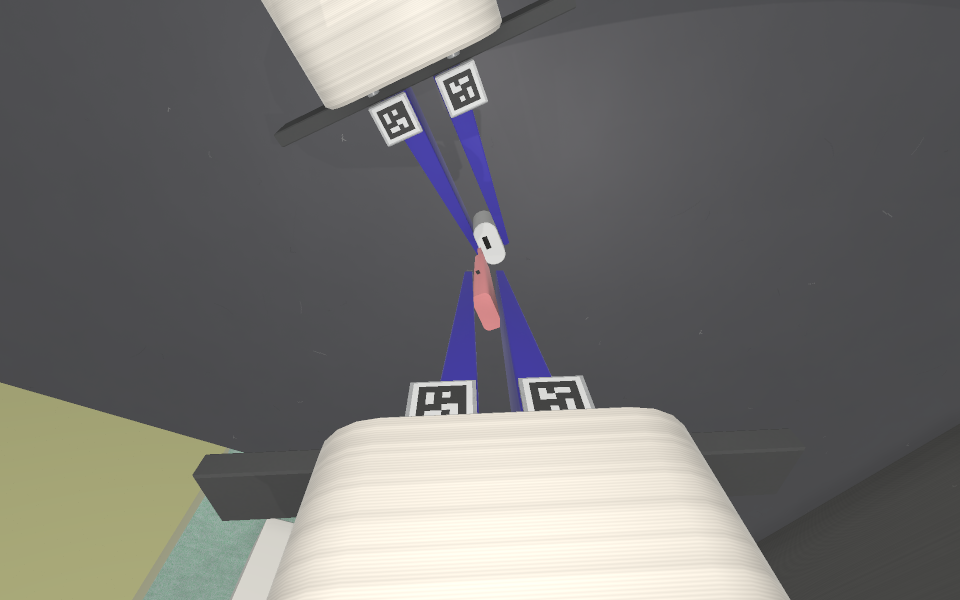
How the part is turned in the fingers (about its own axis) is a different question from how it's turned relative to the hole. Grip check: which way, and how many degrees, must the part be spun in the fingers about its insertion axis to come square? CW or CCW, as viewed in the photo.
CW 20.1°

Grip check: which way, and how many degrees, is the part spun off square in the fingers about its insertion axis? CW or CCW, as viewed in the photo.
CCW 20.1°

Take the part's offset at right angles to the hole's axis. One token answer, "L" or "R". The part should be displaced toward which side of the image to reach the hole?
R
